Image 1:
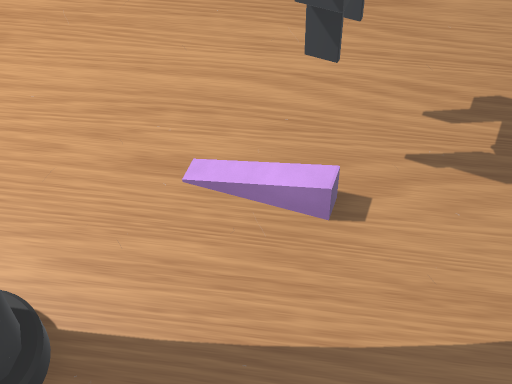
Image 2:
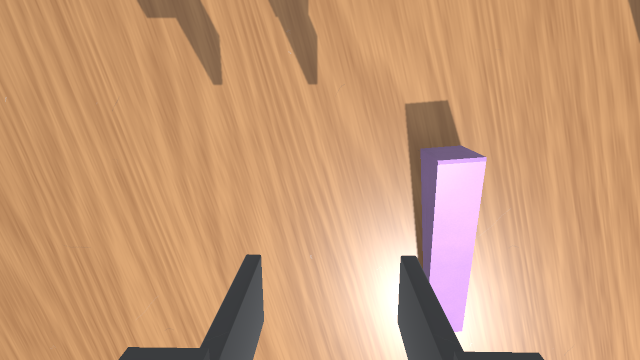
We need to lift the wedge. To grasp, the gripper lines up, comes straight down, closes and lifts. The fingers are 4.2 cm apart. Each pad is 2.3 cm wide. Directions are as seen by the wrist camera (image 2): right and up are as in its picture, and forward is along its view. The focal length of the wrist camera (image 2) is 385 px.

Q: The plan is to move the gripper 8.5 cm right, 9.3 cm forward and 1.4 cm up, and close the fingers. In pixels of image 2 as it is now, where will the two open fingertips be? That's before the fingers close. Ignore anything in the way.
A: (441, 216) and (518, 216)

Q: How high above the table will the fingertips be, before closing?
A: 0.8 cm

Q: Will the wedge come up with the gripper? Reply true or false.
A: false

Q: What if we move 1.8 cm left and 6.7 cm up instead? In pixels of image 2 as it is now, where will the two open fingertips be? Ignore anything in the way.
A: (205, 71) and (340, 70)

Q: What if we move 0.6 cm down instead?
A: (263, 307) and (398, 308)

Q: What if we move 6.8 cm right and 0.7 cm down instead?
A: (481, 310) and (619, 312)

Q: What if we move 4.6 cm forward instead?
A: (279, 257) and (376, 258)

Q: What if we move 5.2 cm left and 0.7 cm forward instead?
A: (109, 281) and (235, 282)
